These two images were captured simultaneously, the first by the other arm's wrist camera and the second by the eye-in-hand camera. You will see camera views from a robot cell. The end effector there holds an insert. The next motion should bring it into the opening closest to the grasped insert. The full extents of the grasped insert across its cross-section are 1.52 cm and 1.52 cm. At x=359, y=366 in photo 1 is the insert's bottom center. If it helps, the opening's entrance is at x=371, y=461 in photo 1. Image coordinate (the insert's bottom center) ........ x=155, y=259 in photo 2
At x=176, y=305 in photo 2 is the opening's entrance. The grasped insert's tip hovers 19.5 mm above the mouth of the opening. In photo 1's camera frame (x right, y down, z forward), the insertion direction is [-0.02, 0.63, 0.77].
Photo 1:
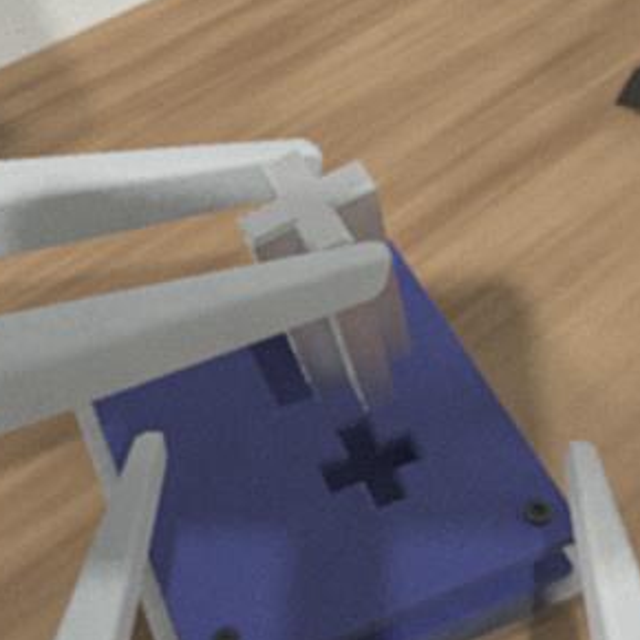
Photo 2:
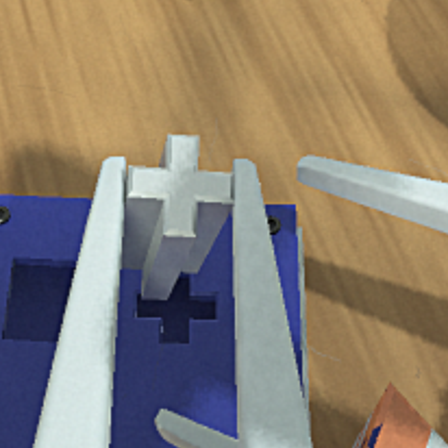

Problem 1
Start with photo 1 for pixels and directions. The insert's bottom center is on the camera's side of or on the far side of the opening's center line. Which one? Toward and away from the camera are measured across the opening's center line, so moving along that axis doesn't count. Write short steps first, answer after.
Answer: Photo 1: bottom at x=359, y=366, opening at x=371, y=461
Photo 2: bottom at x=155, y=259, opening at x=176, y=305
Let g be the gap along the axis, d the offset away from photo 1's camera, and s the offset to the right in photo 1
s ≈ -2.0 mm
In photo 1 it looks 13.6 mm out along the axis: 0.55 g + 0.83 d + 0.01 s = 13.6
In photo 2 it looks -4.0 mm across the axis (right is positive): -0.89 d + 0.45 s = -4.0
Solving: g = 19.5 mm, d = 3.5 mm
So: far side
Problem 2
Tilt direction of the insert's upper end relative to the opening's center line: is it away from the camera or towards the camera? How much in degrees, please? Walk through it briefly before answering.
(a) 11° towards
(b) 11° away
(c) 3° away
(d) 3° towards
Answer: If it were straight, the insert would be seen about 39° from end-on
It's seen about 28° from end-on
Its upper end leans 39 - 28 = 11° towards the camera, so its bottom points away from the camera
So: a
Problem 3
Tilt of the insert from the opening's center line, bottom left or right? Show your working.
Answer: Bottom at x=359, y=366
30 mm back along its center line: x=322, y=252
If it were straight, that would be at x=361, y=212
The difference has a component of 37.6 px left
At about 8.32 px/mm, that's 37.6 / 8.32 = 4.5 mm
Its upper end leans asin(4.5 / 30) = 9° that way, so its bottom points right
So: right
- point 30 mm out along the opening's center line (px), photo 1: x=374, y=337
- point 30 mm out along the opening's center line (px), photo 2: x=177, y=229
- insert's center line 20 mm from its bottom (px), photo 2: x=166, y=226
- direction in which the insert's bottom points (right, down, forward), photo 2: [-0.12, 0.44, 0.89]
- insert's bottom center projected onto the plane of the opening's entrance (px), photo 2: x=156, y=306
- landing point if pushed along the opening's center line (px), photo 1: x=358, y=443
